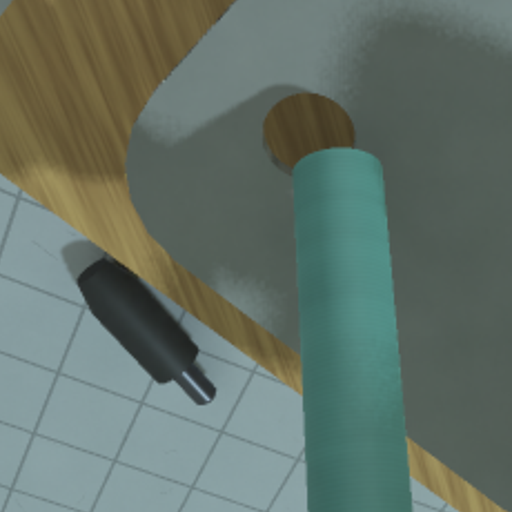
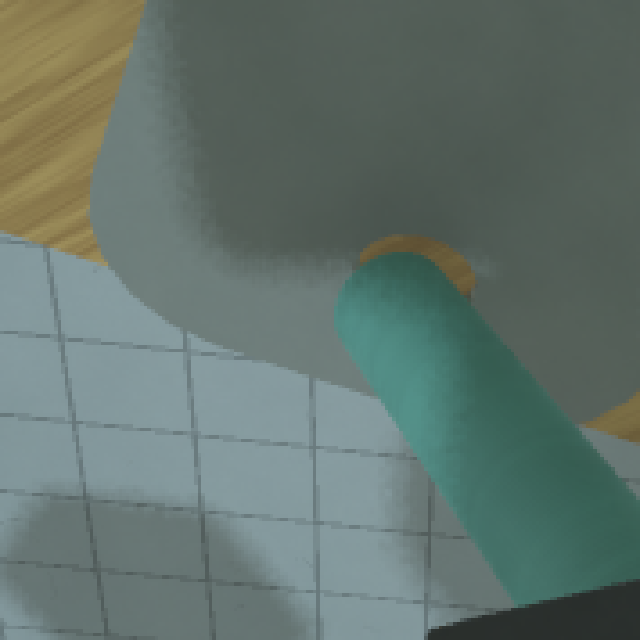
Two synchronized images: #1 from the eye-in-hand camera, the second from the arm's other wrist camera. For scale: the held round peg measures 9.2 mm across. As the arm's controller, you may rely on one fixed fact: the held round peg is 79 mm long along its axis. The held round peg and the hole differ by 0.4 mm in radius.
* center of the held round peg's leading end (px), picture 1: [337, 172]
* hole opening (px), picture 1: [308, 137]
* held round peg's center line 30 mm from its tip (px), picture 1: [357, 460]
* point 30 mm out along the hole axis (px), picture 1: [286, 282]
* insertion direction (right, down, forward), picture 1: [-0.02, -0.53, 0.85]
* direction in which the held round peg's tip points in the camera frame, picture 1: [-0.08, -0.91, 0.40]
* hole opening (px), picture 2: [414, 280]
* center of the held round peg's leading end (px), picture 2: [392, 306]
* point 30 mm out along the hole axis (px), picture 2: [329, 596]
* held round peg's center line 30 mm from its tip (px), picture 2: [545, 508]
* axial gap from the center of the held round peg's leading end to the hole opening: 7 mm
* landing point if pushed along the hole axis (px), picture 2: [409, 249]
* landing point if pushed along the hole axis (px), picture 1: [339, 146]

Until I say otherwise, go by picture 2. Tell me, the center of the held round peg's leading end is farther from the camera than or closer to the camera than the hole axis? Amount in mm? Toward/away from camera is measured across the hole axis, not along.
closer, 3 mm

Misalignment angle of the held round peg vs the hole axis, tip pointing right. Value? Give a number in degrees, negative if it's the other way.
-24

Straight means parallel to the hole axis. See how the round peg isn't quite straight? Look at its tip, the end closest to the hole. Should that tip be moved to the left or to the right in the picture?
Right

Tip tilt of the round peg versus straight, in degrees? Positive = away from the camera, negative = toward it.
+25°
